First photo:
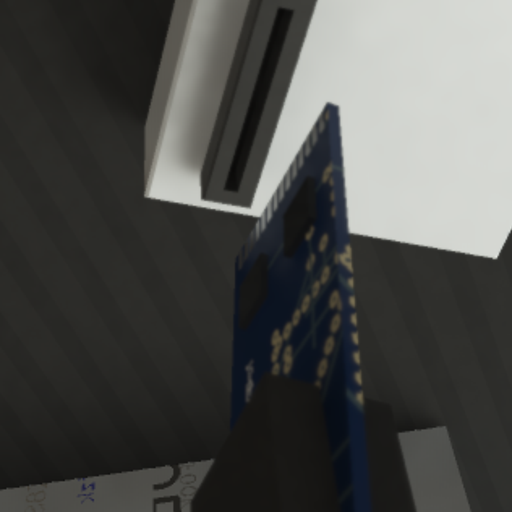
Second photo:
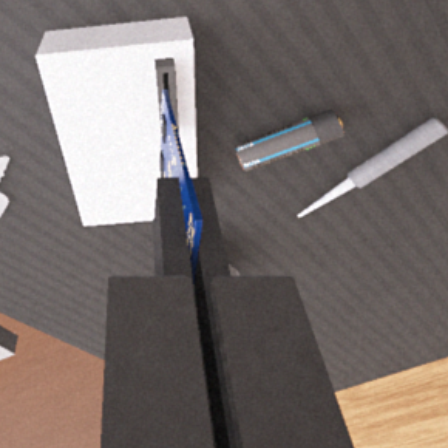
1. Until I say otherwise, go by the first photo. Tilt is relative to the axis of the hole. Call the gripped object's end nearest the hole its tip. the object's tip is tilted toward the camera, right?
yes
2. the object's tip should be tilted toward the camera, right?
no
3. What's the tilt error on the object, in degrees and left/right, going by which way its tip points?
6° right
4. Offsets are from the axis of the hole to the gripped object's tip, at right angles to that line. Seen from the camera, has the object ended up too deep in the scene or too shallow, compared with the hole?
Too deep
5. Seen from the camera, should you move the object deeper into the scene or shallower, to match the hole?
Shallower
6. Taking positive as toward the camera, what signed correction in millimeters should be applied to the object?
+3 mm
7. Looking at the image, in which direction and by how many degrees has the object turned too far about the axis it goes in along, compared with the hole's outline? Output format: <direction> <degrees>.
clockwise 8
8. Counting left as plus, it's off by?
-2 mm
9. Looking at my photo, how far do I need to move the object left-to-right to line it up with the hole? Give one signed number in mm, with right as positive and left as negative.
-2 mm
